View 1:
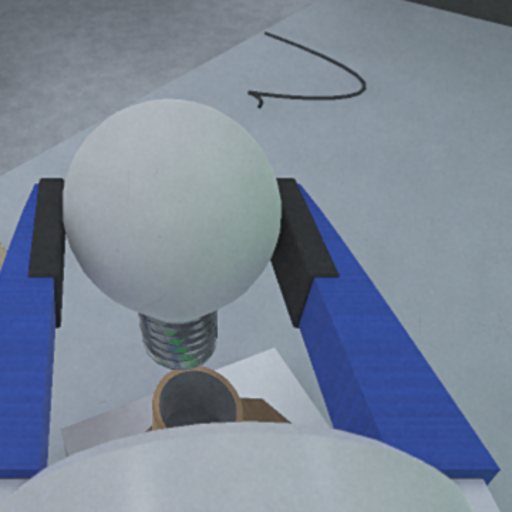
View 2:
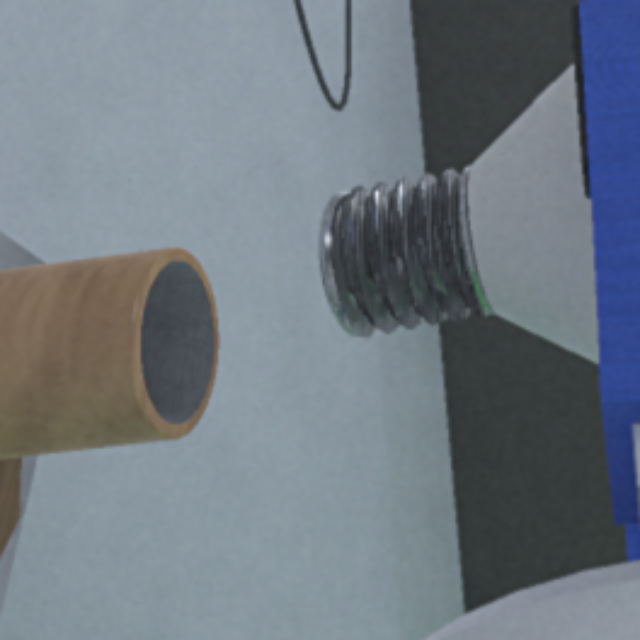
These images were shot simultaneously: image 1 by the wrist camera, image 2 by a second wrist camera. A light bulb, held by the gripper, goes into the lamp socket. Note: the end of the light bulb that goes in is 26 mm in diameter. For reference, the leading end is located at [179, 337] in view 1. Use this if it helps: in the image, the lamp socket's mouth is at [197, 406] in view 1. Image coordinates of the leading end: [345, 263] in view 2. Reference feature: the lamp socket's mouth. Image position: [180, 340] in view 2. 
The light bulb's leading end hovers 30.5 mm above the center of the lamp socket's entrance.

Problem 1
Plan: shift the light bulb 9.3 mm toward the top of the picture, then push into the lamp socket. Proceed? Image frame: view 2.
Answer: No. That move goes the wrong way. Swing the light bulb's back end 3 degrees toward the bottom of the picture and 3 degrees away from the viewer, pivoting on its leading end. Move the light bulb 9.3 mm toward the bottom of the picture. Then push it straight in.
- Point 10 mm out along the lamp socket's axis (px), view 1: [198, 390]
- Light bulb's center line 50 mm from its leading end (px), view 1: [171, 231]
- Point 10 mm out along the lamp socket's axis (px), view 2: [234, 333]
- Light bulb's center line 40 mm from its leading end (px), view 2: [568, 222]
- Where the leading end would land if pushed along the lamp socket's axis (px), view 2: [179, 285]
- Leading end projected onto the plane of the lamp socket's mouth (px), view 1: [177, 387]
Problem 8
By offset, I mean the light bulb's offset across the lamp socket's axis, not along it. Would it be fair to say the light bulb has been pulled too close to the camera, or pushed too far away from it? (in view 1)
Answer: pushed
